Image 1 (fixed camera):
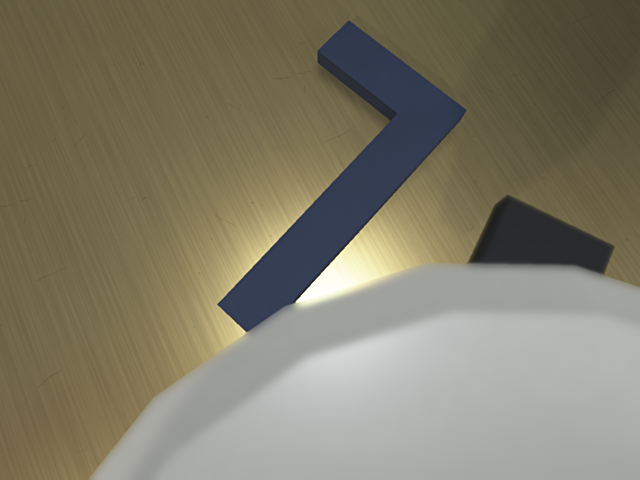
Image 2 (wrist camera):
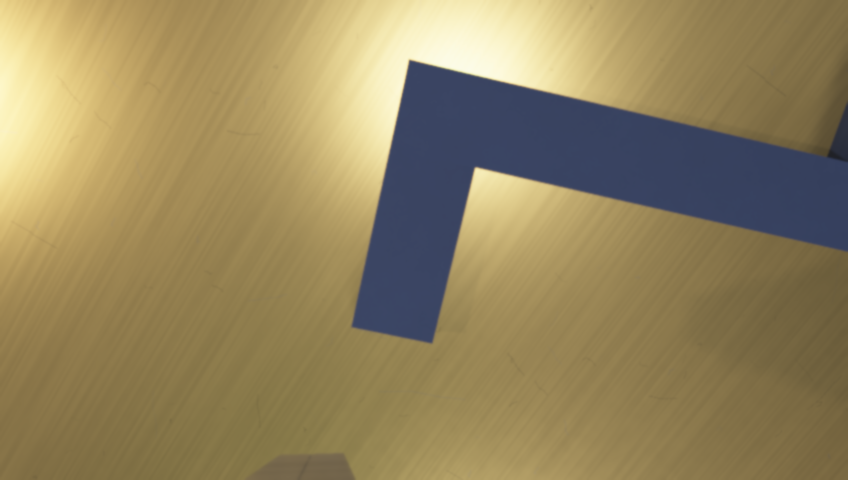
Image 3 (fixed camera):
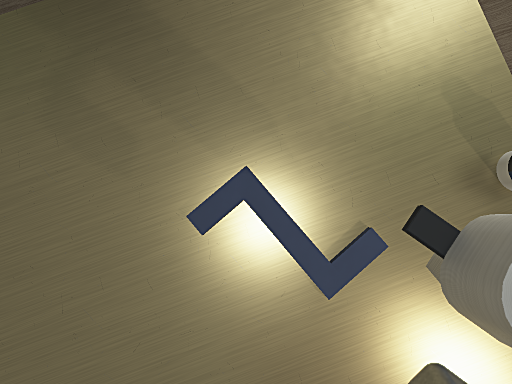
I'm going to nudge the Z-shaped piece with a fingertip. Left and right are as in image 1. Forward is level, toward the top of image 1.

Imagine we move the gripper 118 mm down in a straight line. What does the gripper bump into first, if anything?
The Z-shaped piece
